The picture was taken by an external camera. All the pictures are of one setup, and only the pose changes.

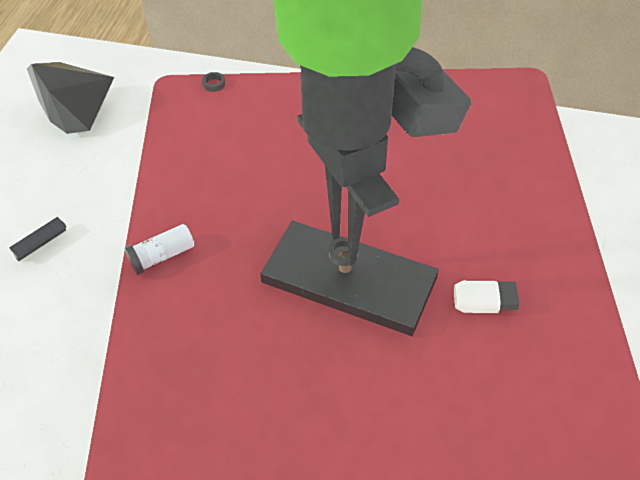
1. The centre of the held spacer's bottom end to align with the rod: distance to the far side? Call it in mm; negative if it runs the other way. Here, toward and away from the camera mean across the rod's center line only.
1
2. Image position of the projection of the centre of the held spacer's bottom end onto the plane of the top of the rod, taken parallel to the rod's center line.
(343, 255)
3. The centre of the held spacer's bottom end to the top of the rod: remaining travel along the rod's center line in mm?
1 mm

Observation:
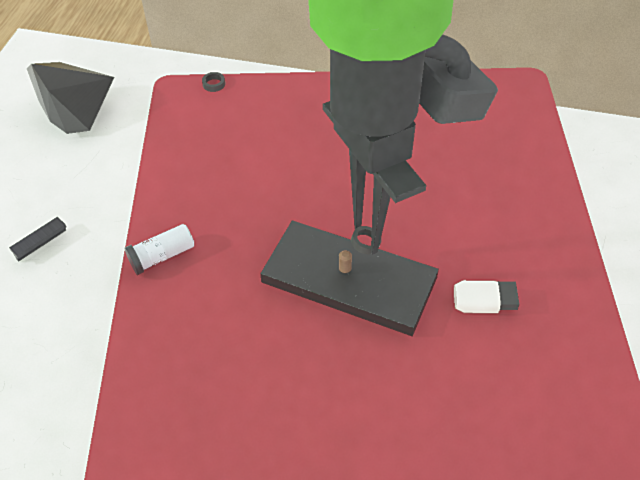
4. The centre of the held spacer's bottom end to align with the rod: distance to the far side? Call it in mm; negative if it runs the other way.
-8
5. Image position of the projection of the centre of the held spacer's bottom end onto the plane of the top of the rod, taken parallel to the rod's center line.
(364, 245)
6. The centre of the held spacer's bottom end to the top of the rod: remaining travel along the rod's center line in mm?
3 mm

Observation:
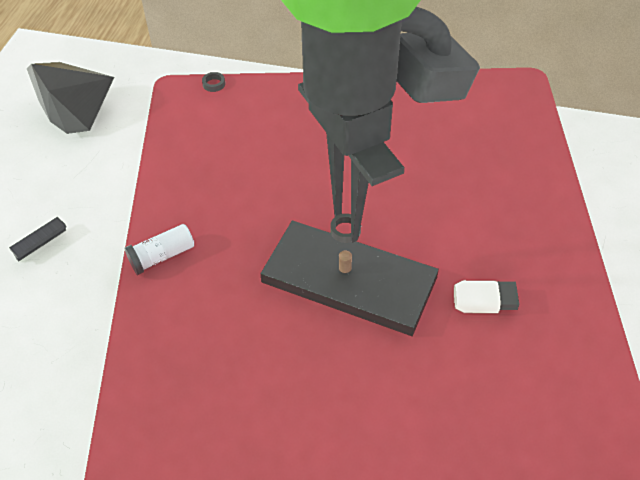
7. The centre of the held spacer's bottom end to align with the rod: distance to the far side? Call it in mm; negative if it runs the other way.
0
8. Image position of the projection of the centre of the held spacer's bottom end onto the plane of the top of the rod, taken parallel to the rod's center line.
(345, 253)
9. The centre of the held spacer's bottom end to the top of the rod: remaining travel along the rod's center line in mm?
26 mm

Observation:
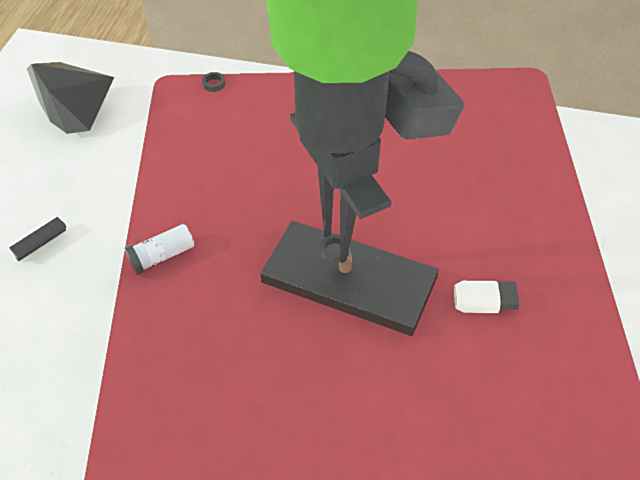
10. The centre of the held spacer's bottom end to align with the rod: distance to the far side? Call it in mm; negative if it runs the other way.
-1
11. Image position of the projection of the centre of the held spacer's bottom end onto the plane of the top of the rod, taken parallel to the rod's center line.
(335, 252)
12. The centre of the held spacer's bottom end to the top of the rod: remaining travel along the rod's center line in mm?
1 mm

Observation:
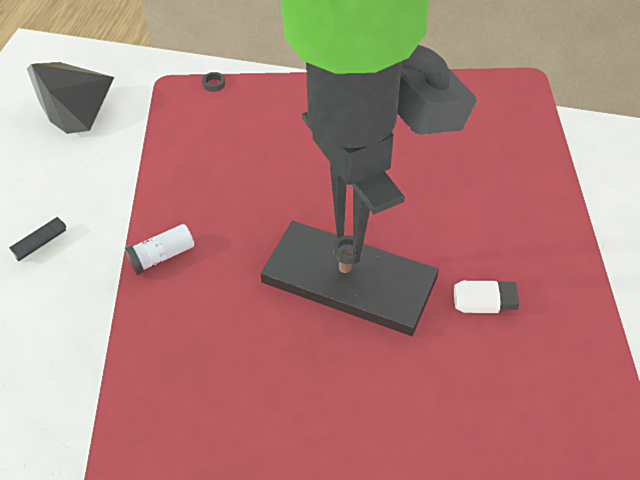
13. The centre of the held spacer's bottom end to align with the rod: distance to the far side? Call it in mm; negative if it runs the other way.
0
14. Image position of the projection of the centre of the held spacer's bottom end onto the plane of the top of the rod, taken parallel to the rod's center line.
(347, 253)
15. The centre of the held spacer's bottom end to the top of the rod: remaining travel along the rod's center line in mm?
1 mm
